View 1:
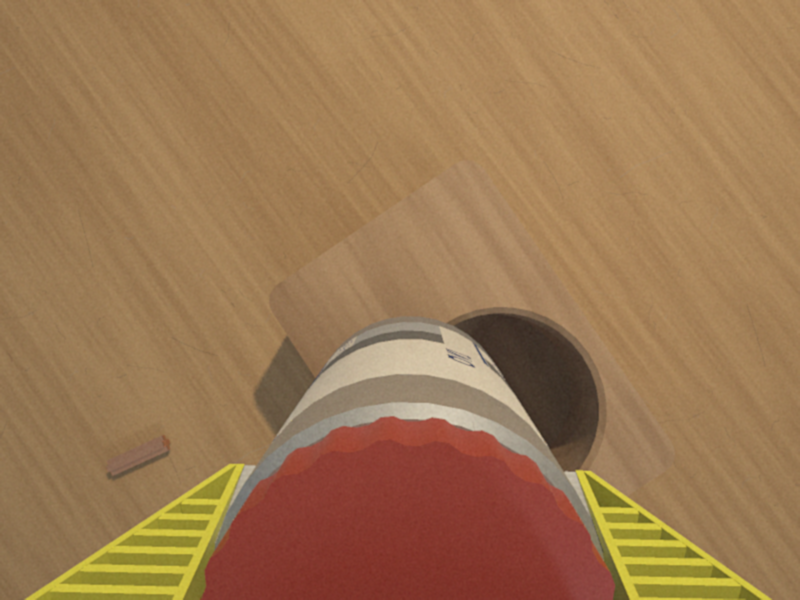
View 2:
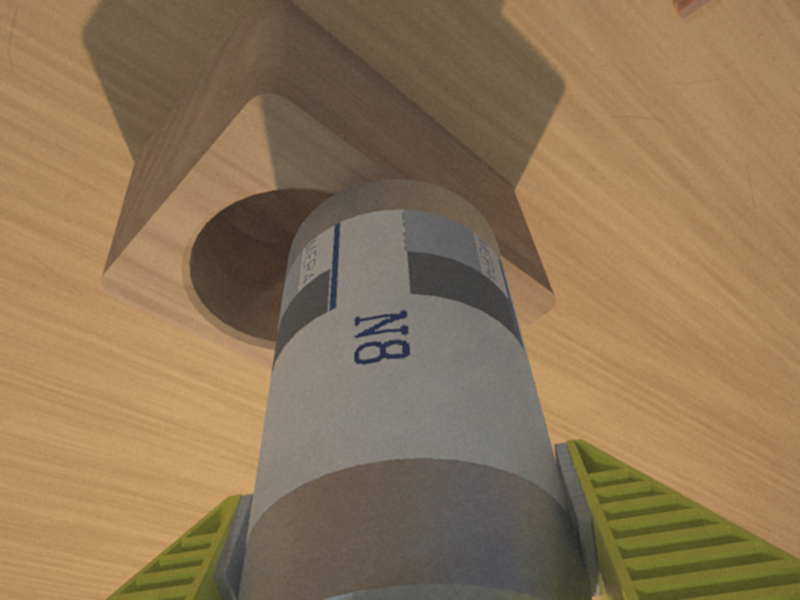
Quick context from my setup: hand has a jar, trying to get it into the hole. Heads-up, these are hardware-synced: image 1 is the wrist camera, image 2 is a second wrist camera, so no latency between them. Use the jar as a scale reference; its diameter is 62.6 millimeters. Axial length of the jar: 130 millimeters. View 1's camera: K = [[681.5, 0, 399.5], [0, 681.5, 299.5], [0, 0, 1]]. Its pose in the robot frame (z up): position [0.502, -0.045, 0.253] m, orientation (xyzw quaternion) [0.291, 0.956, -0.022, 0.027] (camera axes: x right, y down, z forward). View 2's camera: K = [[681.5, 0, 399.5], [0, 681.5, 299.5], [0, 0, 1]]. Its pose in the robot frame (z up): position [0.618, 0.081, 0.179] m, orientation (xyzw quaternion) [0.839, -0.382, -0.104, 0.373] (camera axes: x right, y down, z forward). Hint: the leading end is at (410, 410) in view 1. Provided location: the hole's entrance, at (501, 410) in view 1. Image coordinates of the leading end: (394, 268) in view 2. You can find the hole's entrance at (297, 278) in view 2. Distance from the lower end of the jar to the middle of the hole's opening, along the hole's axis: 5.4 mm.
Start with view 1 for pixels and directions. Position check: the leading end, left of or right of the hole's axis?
Left
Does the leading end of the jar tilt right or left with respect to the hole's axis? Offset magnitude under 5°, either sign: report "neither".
neither
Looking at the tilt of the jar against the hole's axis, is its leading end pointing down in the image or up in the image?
Up
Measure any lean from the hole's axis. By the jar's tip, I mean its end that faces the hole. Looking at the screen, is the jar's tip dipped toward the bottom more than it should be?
No
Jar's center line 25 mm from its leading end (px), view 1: (409, 432)
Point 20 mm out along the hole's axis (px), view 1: (507, 419)
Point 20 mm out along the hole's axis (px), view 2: (297, 326)
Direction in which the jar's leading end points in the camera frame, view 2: [-0.04, -0.63, 0.77]
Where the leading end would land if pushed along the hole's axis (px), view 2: (392, 256)
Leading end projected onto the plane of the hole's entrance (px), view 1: (411, 408)
